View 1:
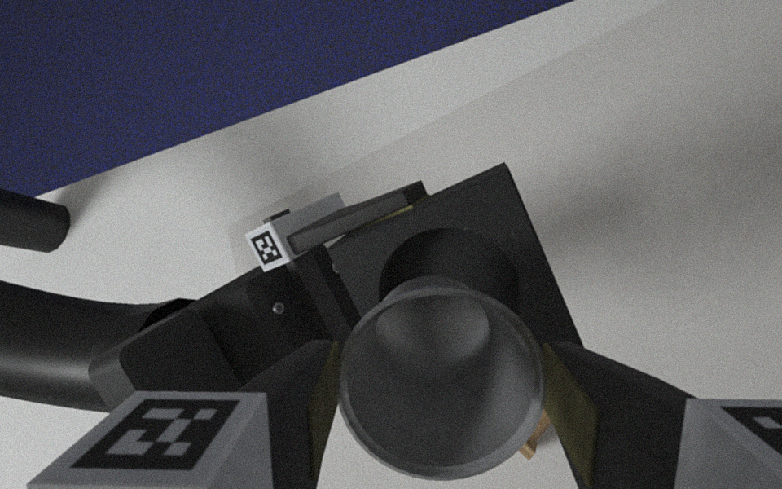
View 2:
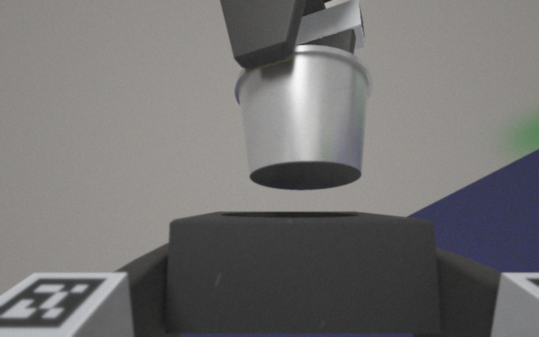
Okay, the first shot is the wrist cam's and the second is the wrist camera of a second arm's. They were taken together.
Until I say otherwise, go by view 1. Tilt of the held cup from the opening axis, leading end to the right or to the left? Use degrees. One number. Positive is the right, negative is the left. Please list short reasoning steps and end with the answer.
Leading end at (432, 332)
30 mm back along its center line: (439, 379)
If it were straight, that would be at (419, 385)
The difference has a component of 18.0 px to the right
At about 3.96 px/mm, that's 18.0 / 3.96 = 4.5 mm
Its tail end leans asin(4.5 / 30) = 9° that way, so its leading end points to the left
Answer: -9
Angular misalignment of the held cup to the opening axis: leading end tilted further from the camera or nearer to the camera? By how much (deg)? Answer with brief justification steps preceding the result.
Leading end at (432, 332)
30 mm back along its center line: (439, 379)
If it were straight, that would be at (419, 385)
The difference has a component of 9.9 px nearer to the camera
At about 3.4 px/mm, that's 9.9 / 3.4 = 2.9 mm
Its tail end leans asin(2.9 / 30) = 6° that way, so its leading end points further from the camera
Answer: 6° further
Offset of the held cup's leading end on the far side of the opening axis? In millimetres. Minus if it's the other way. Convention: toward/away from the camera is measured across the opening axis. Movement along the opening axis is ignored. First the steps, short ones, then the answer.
View 1: leading end at (432, 332), opening at (447, 297)
View 2: leading end at (304, 178), opening at (288, 214)
Let g be the gap along the axis, d the offset away from view 1's camera, and s the offset to the right in view 1
s ≈ -2.5 mm
In view 1 it looks 12.3 mm out along the axis: 0.38 g + 0.93 d + 0.02 s = 12.3
In view 2 it looks 12.5 mm out along the axis: 1.0 g - 0.02 d + 0.03 s = 12.5
Solving: g = 12.7 mm, d = 8.1 mm
Answer: 8.1
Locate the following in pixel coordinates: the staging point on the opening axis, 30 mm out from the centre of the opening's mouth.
(439, 337)
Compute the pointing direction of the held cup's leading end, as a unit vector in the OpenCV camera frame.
[0.04, -0.19, 0.98]
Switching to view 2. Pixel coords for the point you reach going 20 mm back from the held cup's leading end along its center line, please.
(302, 126)
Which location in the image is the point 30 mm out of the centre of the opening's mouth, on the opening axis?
(288, 134)
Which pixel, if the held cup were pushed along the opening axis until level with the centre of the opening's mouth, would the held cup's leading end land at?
(304, 215)
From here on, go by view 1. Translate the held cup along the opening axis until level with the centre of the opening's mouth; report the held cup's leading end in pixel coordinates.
(436, 316)
